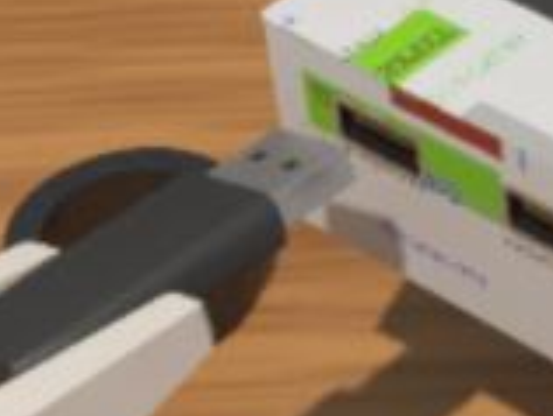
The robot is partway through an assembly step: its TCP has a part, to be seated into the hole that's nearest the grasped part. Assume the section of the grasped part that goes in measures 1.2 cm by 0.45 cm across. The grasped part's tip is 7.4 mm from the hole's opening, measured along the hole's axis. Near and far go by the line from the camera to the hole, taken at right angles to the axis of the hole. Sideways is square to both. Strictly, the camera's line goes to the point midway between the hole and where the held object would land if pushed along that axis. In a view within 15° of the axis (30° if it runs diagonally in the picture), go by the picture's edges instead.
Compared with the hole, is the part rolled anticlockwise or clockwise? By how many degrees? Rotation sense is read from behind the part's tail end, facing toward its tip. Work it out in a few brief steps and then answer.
Across its tip, its midline runs from (312, 135) to (322, 170)
Matched to the hole, that would run from (315, 136) to (319, 168)
So it's rolled about 13° anticlockwise
So: 13° anticlockwise
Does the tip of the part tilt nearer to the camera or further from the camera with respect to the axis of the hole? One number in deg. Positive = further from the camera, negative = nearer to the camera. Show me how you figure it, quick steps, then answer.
If it were straight, the part would be seen about 61° from end-on
It's seen about 59° from end-on
Its tail end leans 61 - 59 = 2° nearer to the camera, so its tip points further from the camera
So: 2
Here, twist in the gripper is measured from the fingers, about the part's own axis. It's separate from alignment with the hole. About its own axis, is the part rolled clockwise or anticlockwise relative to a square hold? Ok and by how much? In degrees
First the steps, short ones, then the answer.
Across its tip, its midline runs from (312, 135) to (322, 170)
Square in the fingers, that would run from (312, 135) to (322, 170)
So it's rolled about 0°
So: 0°
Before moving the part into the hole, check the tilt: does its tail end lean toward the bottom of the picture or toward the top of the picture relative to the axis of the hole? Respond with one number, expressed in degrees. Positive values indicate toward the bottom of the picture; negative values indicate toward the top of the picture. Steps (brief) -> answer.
Tip at (317, 152)
30 mm back along its center line: (108, 294)
If it were straight, that would be at (108, 300)
The difference has a component of 4.6 px toward the top of the picture
At about 9.6 px/mm, that's 4.6 / 9.6 = 0.5 mm
Its tail end leans asin(0.5 / 30) = 1° that way, so its tip points toward the bottom of the picture
So: -1
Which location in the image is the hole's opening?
(378, 139)
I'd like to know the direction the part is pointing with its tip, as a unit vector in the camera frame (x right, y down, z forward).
[0.61, -0.43, 0.66]
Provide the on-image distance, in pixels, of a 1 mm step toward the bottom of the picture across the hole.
8.8
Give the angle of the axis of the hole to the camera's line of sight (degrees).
60
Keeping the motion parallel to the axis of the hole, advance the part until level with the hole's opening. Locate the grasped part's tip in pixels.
(364, 119)
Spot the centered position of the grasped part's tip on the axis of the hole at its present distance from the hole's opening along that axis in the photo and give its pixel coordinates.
(331, 173)
